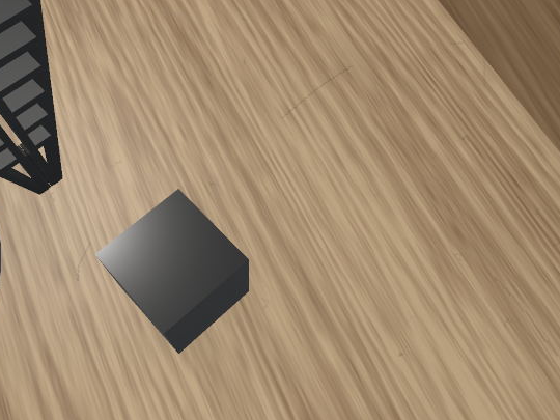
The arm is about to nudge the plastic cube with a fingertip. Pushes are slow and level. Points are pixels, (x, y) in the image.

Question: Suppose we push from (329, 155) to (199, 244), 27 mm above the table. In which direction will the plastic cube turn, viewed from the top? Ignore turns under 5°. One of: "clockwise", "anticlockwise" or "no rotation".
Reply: no rotation
